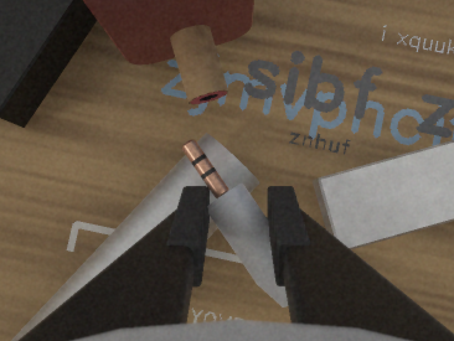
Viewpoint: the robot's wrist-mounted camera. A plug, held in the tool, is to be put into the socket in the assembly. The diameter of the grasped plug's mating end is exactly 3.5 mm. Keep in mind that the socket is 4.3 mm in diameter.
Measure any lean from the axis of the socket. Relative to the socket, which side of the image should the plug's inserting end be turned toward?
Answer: Right
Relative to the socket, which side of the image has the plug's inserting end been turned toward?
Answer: Left
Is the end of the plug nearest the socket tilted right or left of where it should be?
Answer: left
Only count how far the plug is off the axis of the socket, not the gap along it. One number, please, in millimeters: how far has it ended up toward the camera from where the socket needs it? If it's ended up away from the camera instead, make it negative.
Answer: +2.5 mm
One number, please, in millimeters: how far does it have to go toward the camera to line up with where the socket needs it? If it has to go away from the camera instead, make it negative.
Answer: -2.5 mm
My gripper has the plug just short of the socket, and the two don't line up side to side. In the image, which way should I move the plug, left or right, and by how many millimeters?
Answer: Right, 7.3 mm
